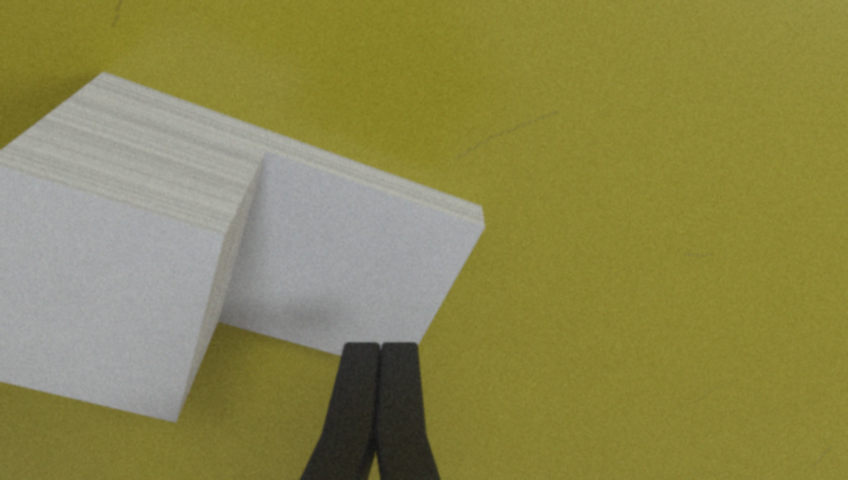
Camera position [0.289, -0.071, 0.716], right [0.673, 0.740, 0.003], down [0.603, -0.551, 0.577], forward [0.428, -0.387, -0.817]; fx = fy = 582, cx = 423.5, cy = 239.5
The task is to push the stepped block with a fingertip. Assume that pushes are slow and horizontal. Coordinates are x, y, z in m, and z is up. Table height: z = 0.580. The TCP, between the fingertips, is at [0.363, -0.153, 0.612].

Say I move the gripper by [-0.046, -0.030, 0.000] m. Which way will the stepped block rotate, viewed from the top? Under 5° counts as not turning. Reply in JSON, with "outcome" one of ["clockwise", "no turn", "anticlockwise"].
{"outcome": "clockwise"}
